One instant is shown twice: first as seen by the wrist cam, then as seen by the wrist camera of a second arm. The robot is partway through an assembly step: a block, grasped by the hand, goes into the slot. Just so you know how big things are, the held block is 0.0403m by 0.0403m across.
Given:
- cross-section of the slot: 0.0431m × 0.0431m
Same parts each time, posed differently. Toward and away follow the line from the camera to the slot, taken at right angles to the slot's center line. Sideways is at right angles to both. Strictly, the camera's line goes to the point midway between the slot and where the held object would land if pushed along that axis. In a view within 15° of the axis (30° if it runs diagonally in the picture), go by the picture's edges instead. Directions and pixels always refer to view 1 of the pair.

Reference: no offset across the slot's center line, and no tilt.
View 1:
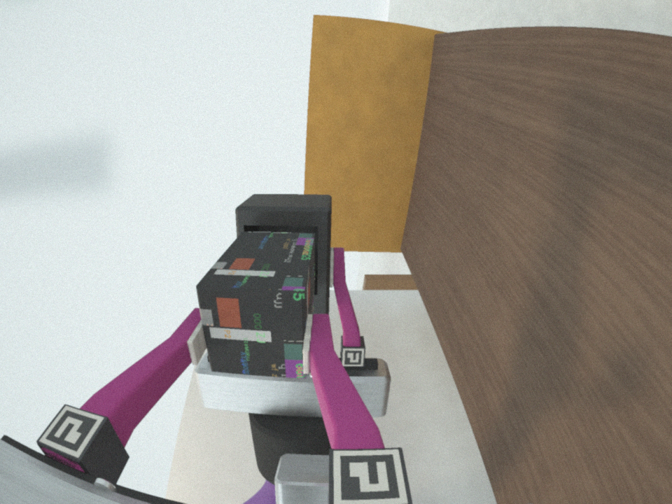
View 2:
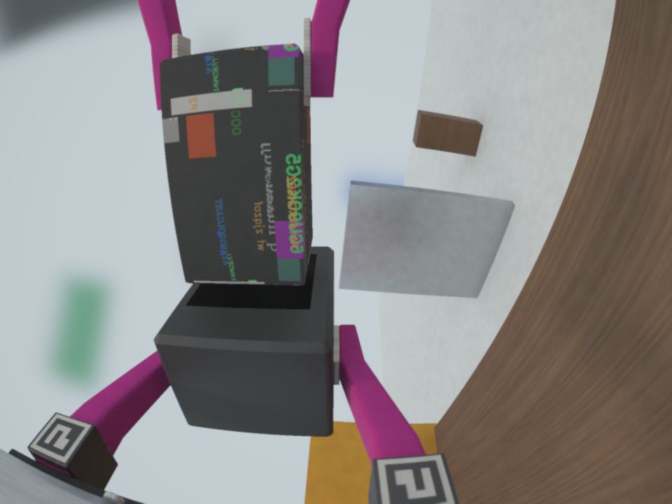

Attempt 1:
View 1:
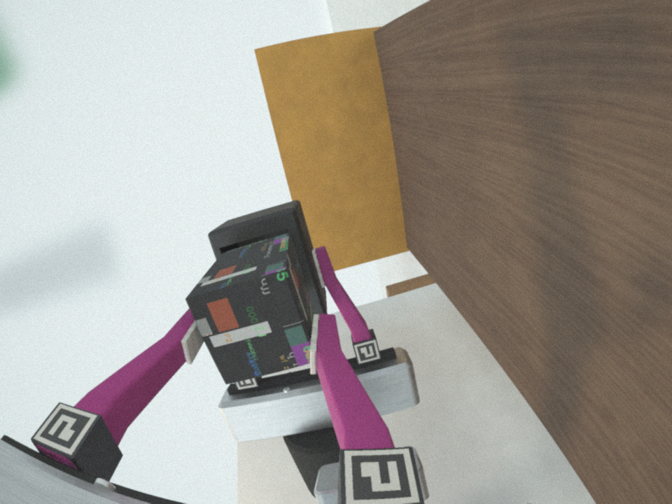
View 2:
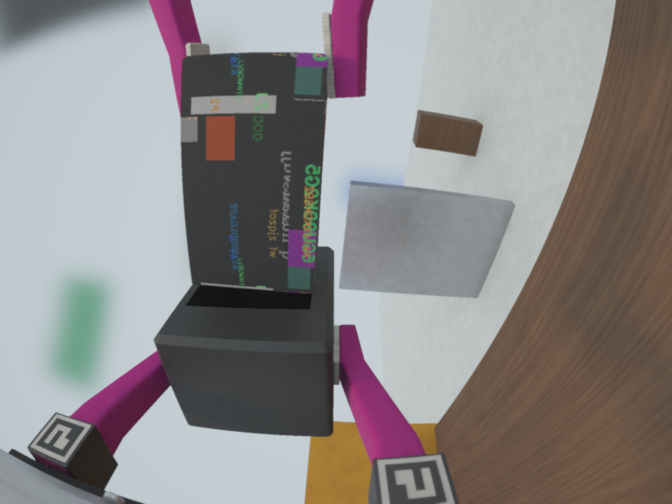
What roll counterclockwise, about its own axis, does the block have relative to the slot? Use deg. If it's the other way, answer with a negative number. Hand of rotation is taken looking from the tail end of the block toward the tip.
1

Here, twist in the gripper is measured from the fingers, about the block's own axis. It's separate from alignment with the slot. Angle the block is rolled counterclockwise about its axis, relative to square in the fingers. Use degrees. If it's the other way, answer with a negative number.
17
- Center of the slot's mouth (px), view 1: (263, 272)
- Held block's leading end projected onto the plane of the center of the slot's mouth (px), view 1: (267, 272)

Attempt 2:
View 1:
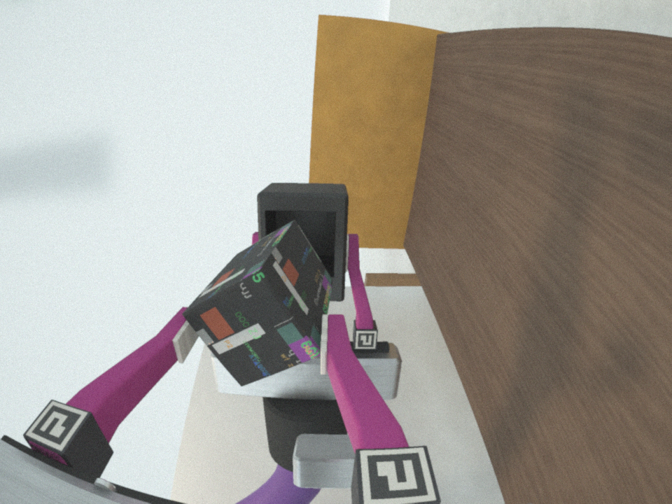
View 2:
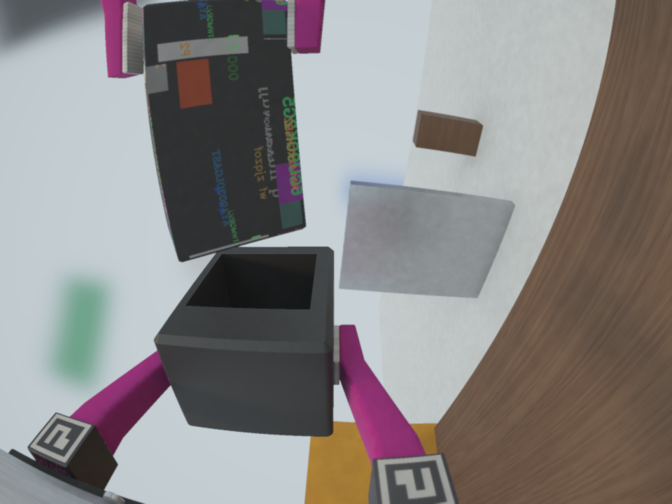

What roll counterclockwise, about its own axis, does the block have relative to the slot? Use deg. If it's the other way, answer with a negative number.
32

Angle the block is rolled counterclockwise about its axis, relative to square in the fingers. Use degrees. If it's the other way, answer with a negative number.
32
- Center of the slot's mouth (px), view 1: (300, 244)
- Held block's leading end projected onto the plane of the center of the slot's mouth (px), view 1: (289, 253)

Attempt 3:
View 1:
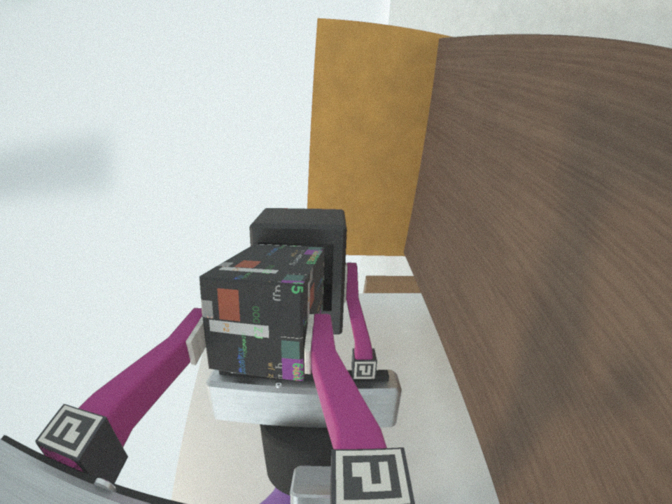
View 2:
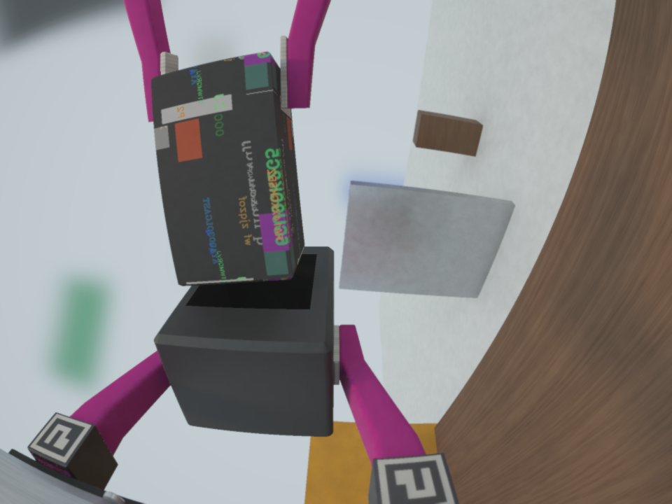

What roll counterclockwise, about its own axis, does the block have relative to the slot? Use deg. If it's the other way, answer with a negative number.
0

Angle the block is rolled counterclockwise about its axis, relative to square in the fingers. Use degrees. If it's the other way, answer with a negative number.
0
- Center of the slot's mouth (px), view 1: (295, 278)
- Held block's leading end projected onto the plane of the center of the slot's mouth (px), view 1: (289, 276)

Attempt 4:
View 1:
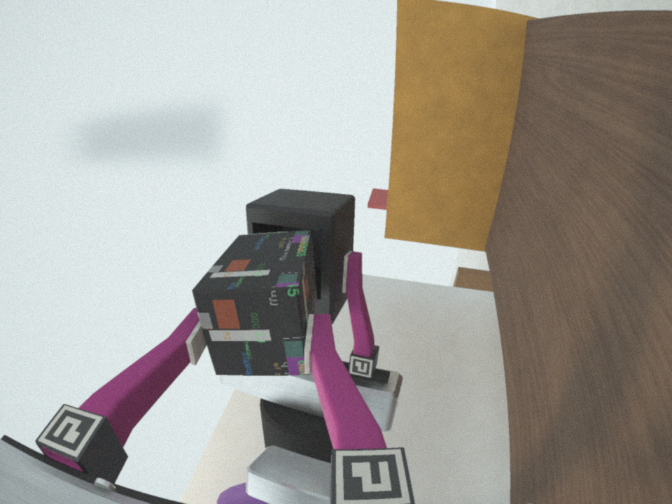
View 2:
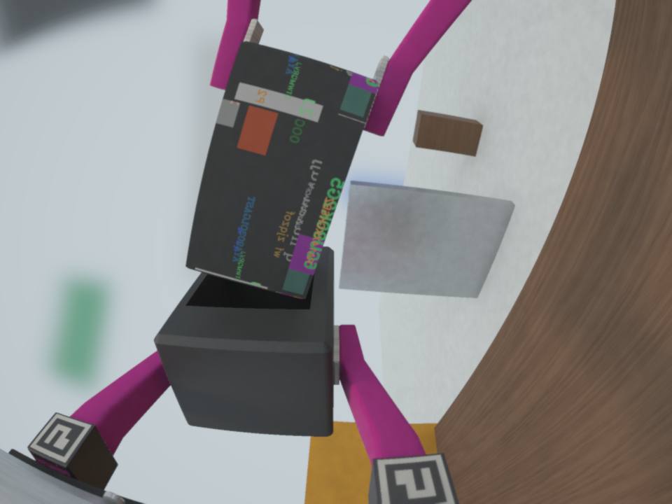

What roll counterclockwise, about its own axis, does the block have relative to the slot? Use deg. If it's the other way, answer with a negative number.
5

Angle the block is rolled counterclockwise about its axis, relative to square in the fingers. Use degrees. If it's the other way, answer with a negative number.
5
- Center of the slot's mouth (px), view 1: (286, 261)
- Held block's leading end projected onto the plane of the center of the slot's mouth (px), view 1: (284, 261)
